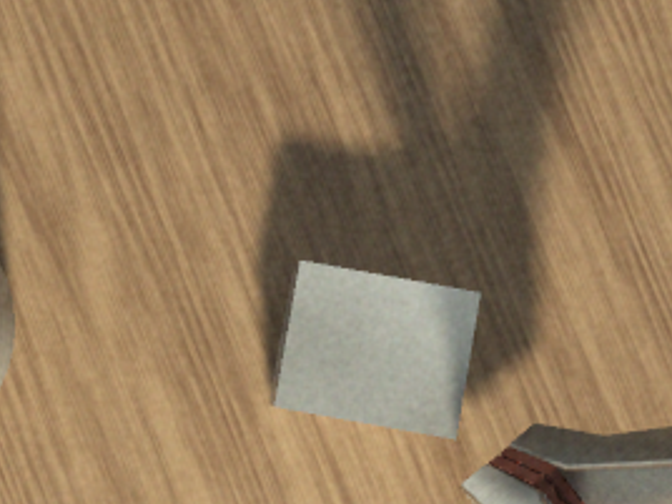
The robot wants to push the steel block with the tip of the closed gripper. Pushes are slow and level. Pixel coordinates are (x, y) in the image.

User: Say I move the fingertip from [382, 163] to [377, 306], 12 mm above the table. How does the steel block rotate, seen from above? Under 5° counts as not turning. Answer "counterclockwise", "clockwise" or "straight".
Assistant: straight
